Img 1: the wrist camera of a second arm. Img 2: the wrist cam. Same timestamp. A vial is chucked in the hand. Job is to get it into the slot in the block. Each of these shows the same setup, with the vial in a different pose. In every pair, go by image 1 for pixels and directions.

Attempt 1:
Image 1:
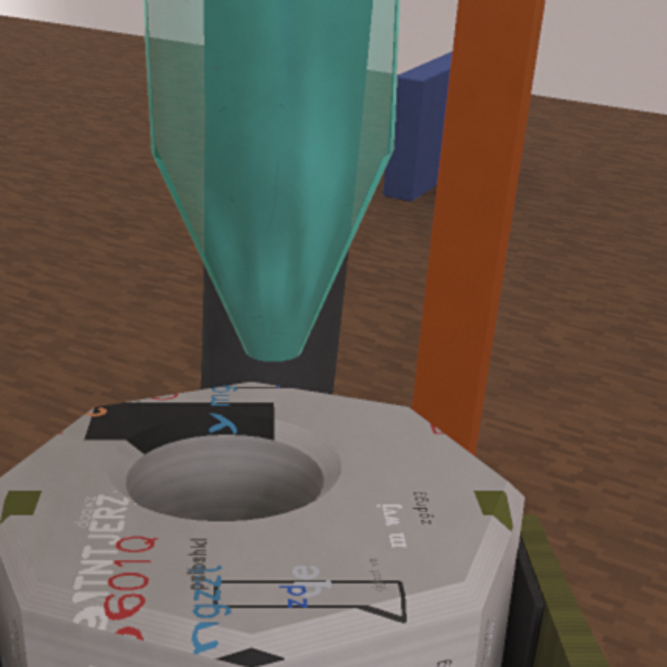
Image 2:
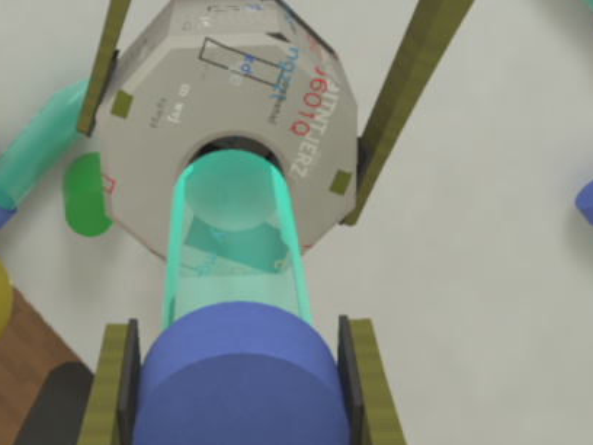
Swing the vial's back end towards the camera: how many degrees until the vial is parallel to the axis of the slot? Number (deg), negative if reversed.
0.0

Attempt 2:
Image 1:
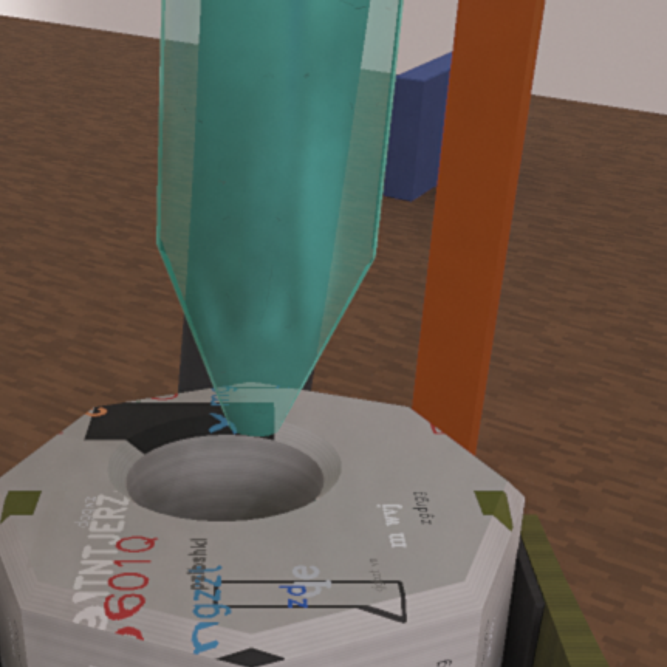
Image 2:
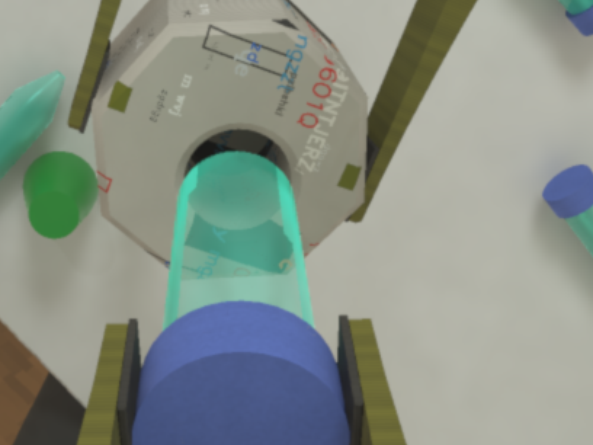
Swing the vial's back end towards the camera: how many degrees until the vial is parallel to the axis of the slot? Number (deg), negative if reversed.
1.2

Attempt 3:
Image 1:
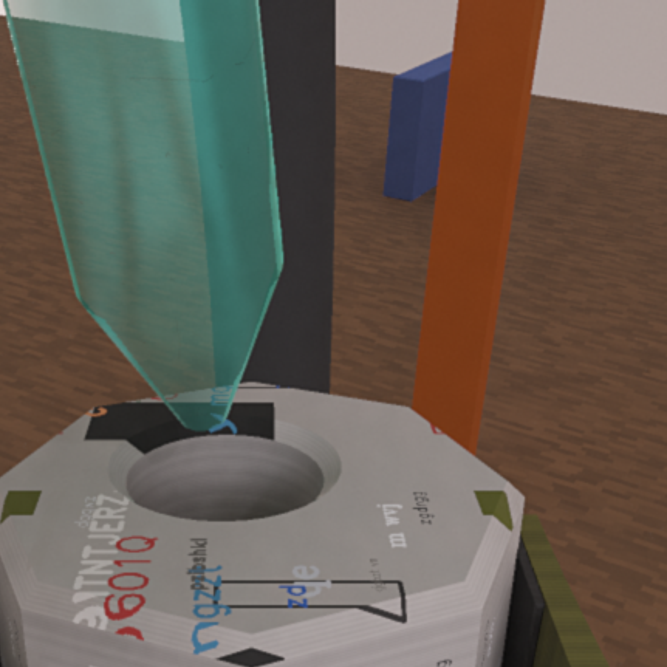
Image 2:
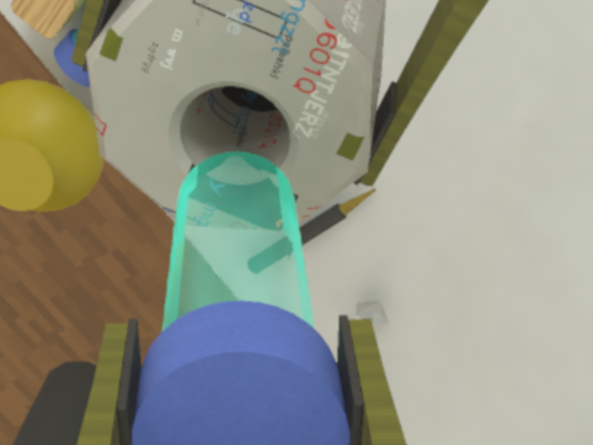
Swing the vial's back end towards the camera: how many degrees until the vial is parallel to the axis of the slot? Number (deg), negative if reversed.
-13.8

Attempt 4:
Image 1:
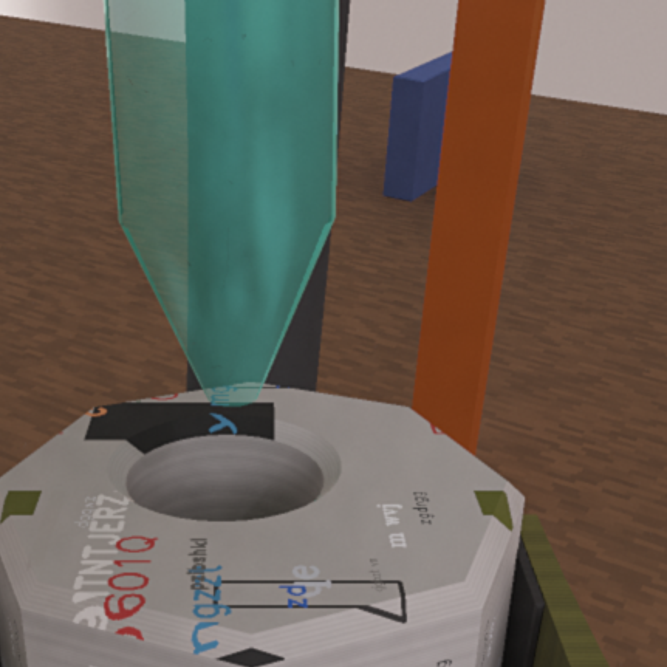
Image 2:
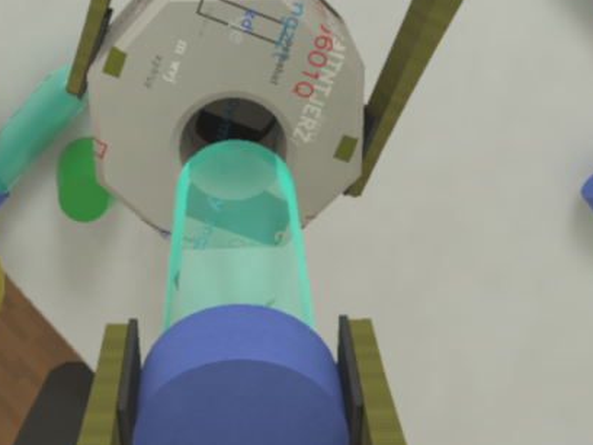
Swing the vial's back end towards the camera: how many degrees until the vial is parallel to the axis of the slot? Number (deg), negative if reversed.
2.3
